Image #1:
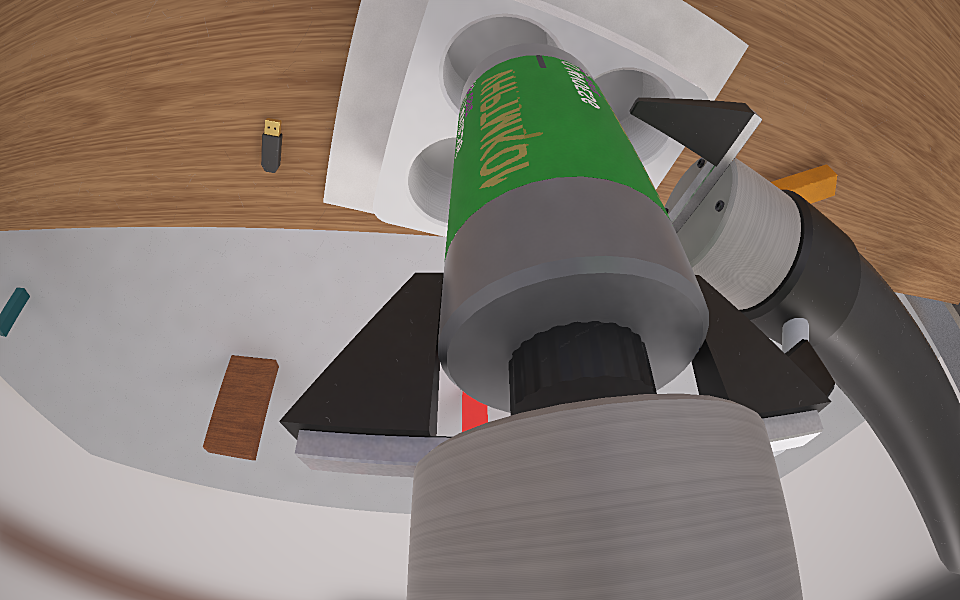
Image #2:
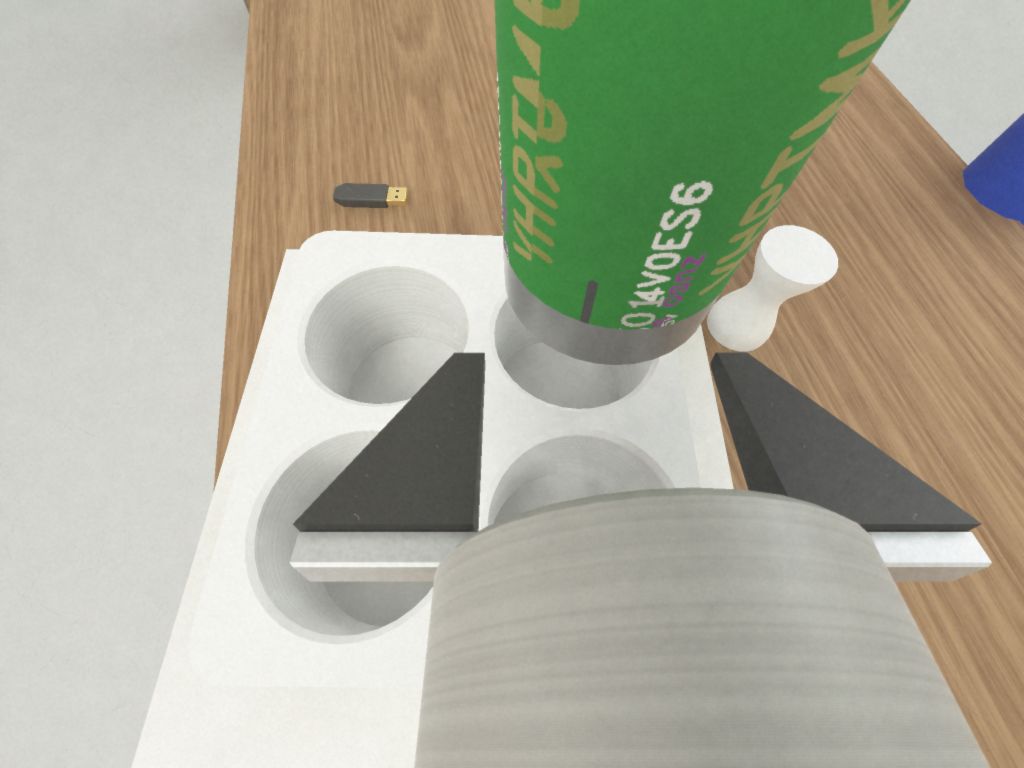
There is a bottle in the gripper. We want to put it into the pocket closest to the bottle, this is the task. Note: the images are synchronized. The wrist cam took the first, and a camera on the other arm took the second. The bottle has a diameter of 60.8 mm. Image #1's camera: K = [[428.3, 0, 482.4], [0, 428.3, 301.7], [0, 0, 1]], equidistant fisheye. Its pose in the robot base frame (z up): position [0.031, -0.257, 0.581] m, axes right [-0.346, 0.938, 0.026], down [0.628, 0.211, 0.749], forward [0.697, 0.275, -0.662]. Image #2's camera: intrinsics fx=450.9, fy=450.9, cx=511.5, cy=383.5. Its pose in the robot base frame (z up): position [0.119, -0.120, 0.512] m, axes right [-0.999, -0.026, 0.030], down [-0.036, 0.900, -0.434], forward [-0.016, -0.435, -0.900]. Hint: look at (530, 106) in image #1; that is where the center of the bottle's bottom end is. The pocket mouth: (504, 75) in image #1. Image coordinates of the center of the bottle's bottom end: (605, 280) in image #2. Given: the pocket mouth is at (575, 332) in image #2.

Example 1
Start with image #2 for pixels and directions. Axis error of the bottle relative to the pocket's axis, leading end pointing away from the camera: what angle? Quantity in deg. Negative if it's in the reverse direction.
0
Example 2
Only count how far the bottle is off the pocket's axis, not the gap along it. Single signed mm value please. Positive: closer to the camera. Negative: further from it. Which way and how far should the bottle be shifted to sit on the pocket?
-7.3
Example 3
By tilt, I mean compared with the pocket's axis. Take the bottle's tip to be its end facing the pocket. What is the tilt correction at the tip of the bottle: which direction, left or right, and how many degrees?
Left, 2°
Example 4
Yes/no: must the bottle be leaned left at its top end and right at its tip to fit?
no
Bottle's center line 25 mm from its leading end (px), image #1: (536, 132)
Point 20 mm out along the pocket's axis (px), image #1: (507, 88)
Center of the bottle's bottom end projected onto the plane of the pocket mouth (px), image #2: (581, 350)
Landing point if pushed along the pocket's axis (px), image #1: (520, 77)
